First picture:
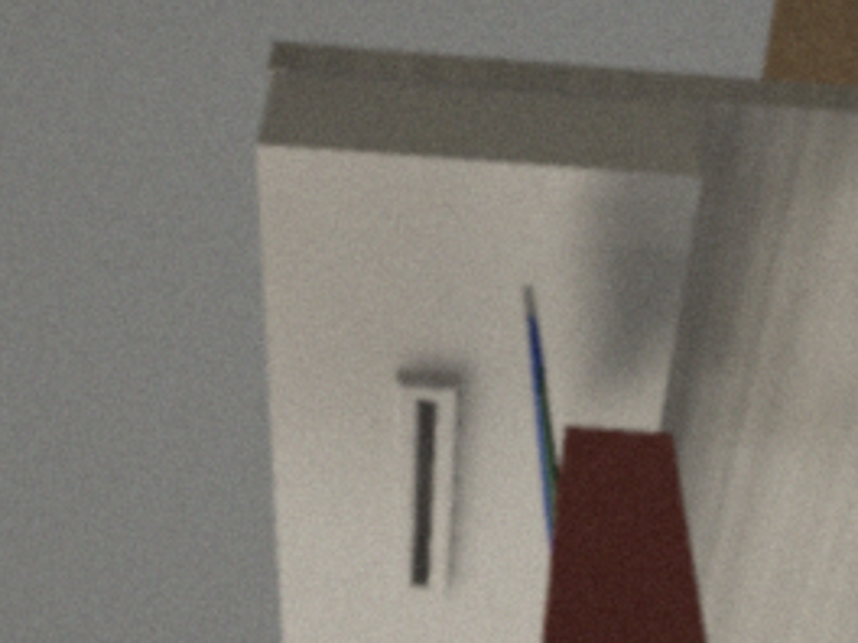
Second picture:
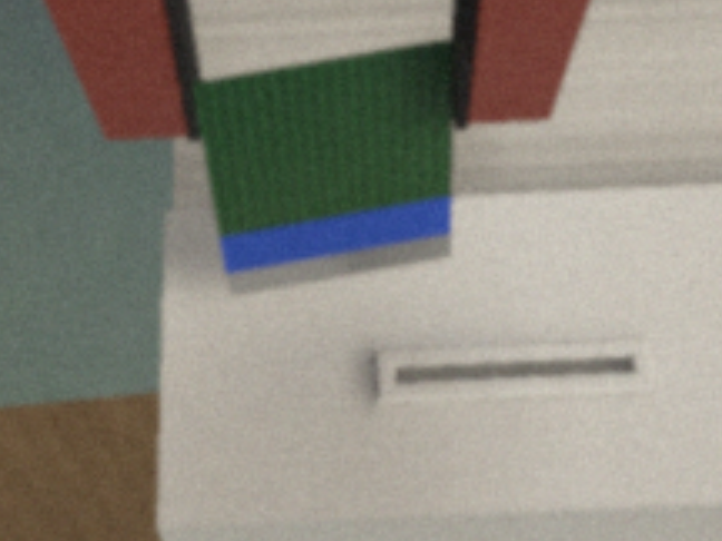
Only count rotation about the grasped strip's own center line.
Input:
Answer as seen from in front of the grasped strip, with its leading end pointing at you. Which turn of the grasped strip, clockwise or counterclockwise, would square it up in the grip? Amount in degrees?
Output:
Counterclockwise, 8°
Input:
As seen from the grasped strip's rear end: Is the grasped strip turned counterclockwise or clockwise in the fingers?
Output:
Counterclockwise
